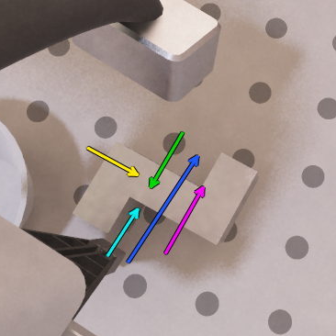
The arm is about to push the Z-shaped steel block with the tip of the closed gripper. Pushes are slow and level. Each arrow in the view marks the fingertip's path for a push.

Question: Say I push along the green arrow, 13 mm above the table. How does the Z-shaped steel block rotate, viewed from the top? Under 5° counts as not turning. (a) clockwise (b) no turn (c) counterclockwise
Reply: c

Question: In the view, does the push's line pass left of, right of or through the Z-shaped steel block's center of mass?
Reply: Left of it

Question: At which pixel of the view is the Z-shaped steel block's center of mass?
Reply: (172, 194)

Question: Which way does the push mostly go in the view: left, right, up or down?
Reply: down

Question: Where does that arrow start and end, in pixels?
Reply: From (182, 133) to (151, 186)
